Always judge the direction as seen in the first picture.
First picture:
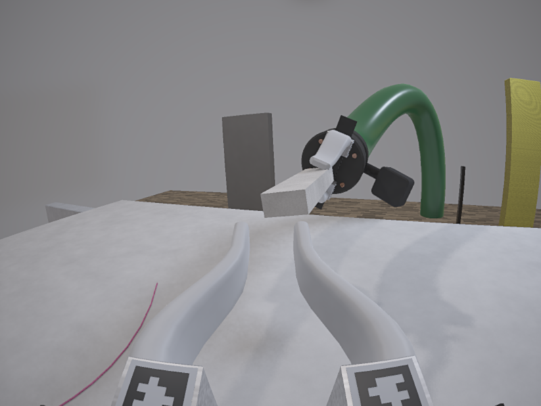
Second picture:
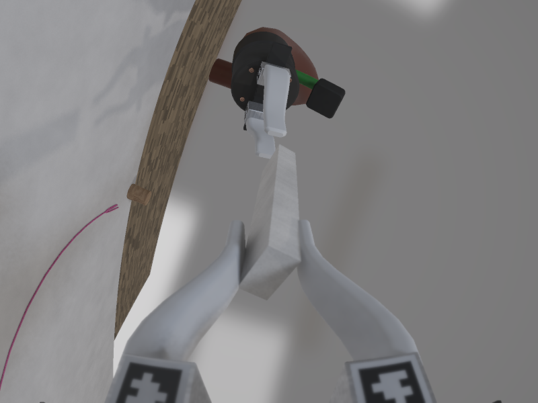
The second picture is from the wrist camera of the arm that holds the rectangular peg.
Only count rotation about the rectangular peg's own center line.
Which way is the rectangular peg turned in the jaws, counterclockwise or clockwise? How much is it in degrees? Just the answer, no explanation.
30° counterclockwise
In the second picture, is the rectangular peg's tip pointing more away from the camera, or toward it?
Away
